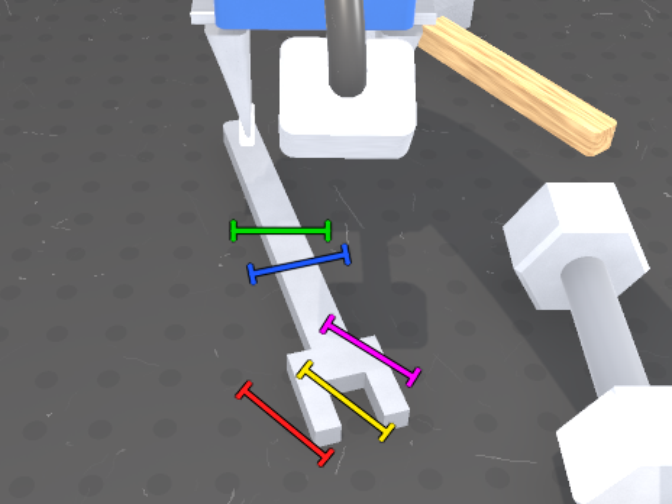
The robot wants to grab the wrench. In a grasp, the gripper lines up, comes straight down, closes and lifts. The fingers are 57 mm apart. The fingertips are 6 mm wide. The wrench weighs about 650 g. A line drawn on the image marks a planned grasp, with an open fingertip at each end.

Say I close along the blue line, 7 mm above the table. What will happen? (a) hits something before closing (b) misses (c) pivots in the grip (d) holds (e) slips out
d
